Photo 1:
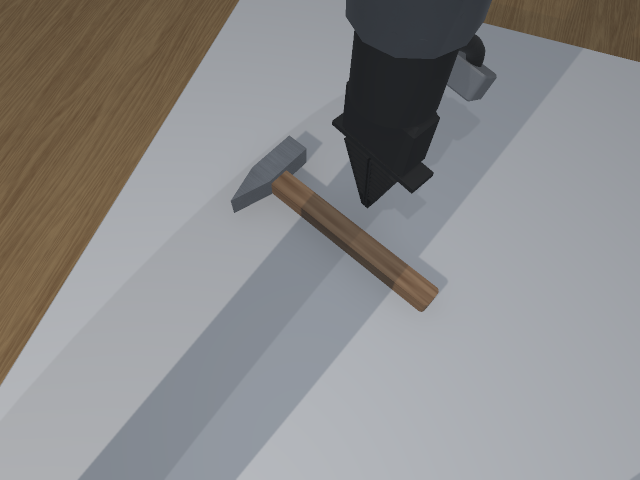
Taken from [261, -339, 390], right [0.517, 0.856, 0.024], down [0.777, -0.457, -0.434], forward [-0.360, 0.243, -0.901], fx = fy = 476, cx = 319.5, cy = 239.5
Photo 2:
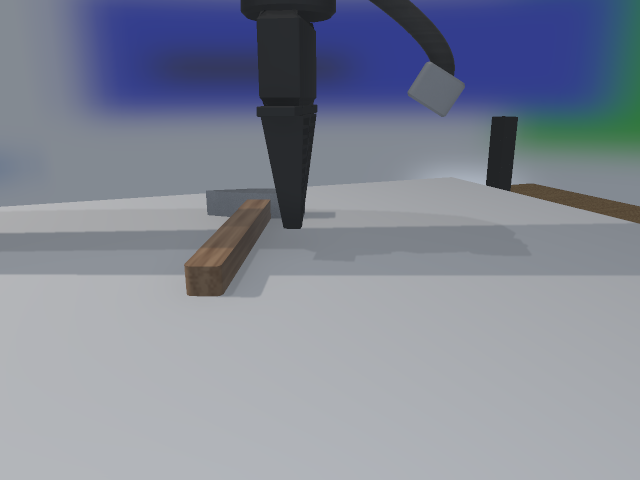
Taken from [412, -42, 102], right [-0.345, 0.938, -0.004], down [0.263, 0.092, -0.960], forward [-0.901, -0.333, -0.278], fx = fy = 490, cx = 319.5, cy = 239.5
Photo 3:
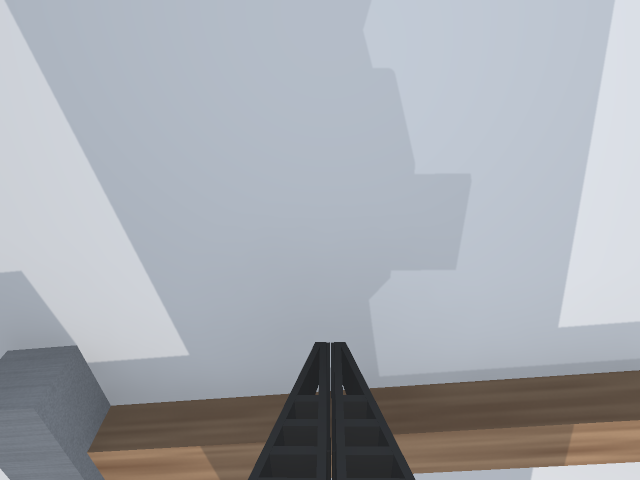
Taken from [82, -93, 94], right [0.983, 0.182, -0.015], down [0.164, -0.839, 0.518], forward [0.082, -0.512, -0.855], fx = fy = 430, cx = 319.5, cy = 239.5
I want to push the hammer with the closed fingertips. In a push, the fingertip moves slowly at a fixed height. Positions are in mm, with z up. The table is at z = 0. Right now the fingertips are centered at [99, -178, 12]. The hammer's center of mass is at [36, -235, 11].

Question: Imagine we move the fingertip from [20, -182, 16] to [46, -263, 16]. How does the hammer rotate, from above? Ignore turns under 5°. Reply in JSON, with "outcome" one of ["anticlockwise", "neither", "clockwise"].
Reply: {"outcome": "neither"}
